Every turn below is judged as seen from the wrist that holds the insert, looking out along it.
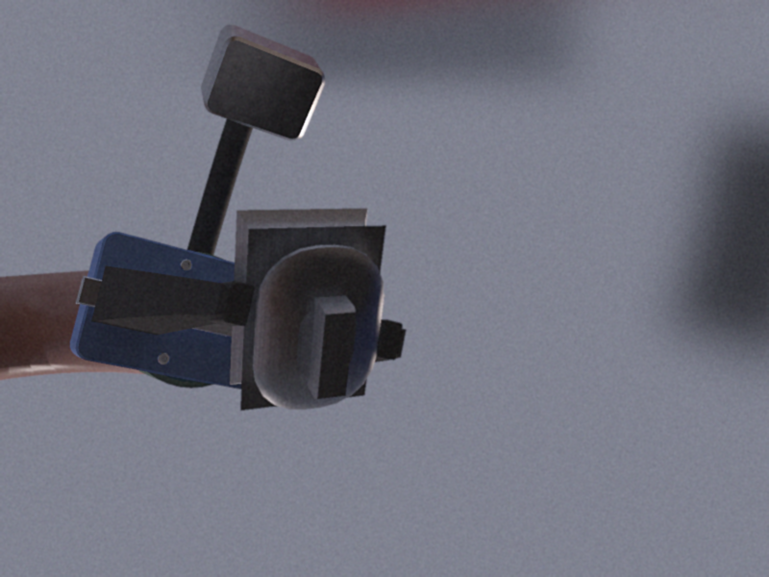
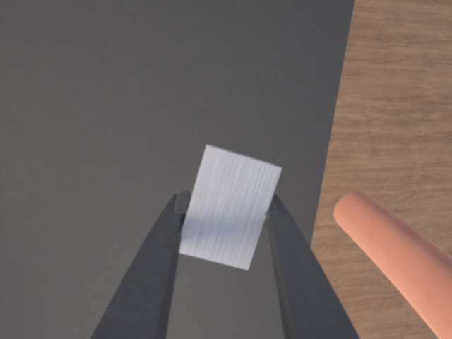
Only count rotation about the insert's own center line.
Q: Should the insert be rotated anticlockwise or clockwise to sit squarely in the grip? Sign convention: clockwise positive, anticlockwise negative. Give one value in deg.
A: -17
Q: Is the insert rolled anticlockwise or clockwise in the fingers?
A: Clockwise
